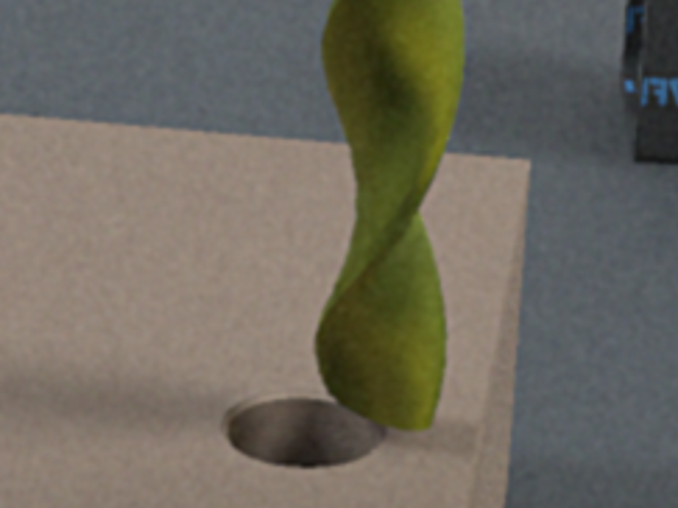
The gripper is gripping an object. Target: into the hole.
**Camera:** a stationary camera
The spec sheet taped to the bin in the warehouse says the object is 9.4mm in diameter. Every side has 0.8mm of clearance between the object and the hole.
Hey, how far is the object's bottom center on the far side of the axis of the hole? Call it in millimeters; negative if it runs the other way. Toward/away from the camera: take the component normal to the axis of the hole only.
0
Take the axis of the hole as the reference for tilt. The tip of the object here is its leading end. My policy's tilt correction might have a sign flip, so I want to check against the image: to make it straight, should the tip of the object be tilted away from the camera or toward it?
The tip should be tilted toward the camera.
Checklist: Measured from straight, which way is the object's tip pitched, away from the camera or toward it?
The tip is pitched 9° away from the camera.
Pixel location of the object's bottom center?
(377, 402)
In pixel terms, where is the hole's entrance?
(303, 428)
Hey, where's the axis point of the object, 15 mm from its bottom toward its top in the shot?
(385, 224)
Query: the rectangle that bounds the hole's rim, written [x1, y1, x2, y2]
[226, 392, 379, 465]
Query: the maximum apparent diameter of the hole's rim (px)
153
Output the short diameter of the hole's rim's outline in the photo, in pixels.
72
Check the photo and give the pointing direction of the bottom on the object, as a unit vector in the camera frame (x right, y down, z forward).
[-0.05, 0.76, 0.65]
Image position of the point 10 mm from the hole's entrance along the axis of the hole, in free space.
(307, 301)
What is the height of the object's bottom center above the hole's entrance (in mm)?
2
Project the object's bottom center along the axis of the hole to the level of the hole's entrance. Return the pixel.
(376, 429)
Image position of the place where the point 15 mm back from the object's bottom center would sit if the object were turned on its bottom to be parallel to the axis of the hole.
(386, 207)
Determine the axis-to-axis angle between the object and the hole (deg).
9
